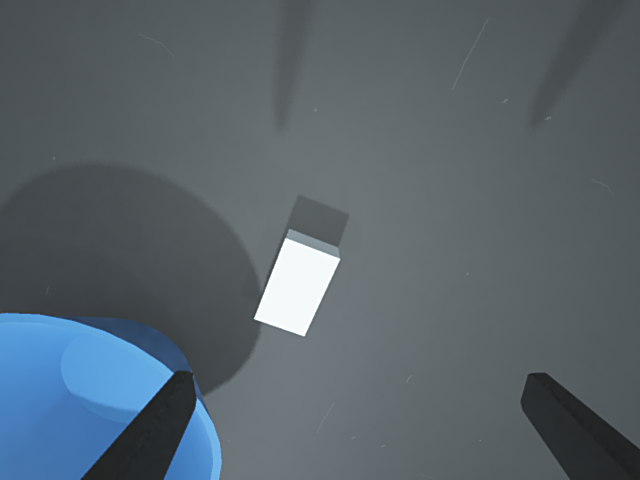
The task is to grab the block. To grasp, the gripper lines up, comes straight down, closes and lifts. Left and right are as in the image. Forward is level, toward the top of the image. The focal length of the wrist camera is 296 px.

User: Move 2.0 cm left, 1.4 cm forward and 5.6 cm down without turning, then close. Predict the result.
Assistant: It's held firmly, and lifts cleanly.

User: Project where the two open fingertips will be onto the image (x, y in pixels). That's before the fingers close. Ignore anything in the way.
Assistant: [197, 261] and [404, 261]

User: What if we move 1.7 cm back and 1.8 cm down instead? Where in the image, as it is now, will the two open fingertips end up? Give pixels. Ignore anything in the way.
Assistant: [223, 383] and [481, 384]
